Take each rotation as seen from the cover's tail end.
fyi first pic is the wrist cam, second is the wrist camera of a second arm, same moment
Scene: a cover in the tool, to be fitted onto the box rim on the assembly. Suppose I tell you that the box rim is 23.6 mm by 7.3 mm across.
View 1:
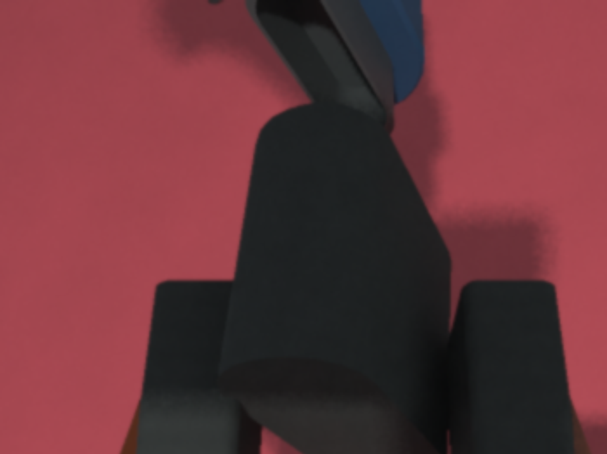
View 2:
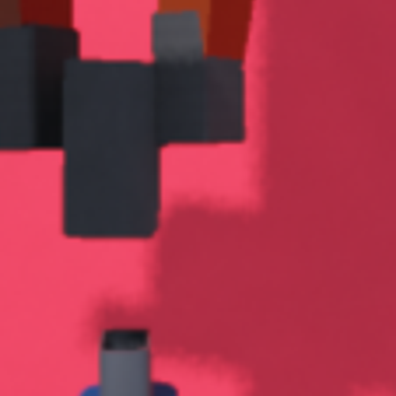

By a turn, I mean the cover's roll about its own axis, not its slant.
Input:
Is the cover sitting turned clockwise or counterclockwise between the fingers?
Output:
Counterclockwise
